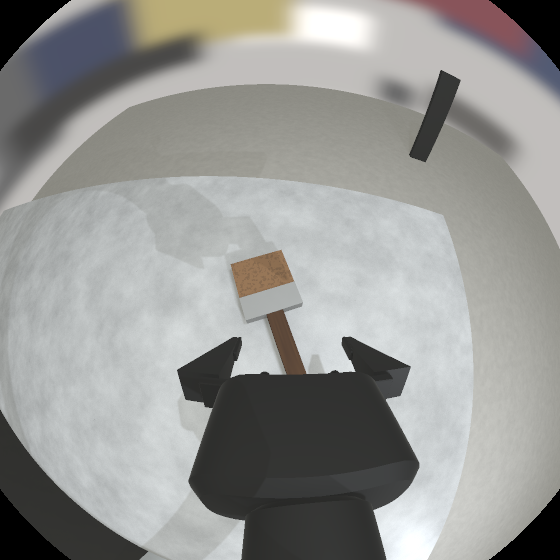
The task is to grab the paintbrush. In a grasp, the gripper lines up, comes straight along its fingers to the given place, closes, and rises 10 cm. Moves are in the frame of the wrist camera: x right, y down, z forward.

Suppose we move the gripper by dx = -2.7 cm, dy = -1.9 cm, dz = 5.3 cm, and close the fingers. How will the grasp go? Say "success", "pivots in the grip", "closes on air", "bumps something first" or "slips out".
closes on air

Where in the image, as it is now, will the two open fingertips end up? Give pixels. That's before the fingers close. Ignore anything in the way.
(224, 307) and (302, 308)

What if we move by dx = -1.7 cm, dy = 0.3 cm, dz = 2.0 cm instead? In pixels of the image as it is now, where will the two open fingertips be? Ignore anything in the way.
(226, 337) and (316, 338)

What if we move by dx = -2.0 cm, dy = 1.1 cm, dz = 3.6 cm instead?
(228, 340) and (311, 341)

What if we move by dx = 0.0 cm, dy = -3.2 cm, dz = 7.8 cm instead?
(253, 293) and (323, 294)

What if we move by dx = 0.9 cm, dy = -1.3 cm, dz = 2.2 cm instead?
(256, 319) and (345, 318)
